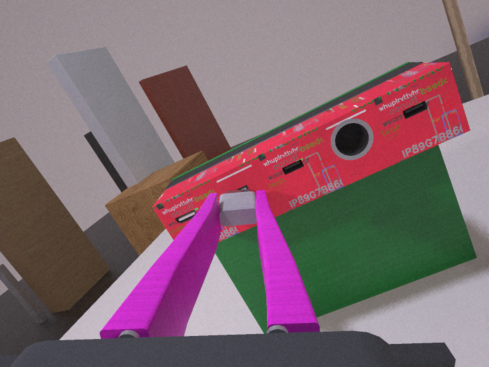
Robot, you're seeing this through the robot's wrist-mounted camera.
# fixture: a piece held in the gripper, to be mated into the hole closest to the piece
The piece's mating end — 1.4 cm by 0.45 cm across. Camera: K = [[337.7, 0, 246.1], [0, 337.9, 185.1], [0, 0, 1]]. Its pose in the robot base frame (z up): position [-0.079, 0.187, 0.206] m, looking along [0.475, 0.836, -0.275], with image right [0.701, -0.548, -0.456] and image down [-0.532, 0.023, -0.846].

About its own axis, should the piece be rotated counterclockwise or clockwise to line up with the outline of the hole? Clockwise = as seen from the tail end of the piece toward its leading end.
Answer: Counterclockwise
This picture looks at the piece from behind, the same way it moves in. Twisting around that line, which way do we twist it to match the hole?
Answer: Counterclockwise.
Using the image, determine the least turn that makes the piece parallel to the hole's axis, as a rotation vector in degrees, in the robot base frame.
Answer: [-4, 4, -3]
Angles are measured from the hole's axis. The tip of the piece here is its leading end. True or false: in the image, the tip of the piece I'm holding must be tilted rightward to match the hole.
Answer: True
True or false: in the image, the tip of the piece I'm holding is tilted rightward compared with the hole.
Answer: False
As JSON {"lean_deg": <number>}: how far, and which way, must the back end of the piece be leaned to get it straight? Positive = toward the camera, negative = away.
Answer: {"lean_deg": 3}
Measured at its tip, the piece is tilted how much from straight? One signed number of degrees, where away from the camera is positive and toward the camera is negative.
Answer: -3°
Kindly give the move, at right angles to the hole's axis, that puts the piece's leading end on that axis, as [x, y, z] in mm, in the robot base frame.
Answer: [0.0, 0.0, -0.2]
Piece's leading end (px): (237, 193)
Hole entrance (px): (238, 193)
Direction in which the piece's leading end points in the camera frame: [-0.04, -0.39, 0.92]
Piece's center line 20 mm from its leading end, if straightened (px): (235, 206)
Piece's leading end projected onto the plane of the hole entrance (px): (237, 192)
